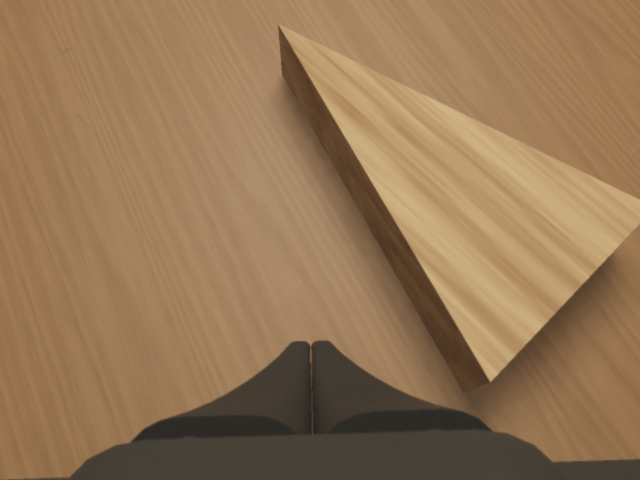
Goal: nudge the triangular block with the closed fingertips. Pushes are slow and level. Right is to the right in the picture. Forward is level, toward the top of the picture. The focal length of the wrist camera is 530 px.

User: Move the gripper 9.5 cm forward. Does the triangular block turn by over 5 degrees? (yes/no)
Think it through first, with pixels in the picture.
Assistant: The push goes from [310, 350] to [313, 47].
In the picture, it goes mostly up.
The center of mass is at [452, 207].
The push's line passes left of the center of mass.
Pushing up, left of the center of mass, turns it clockwise.
Answer: yes
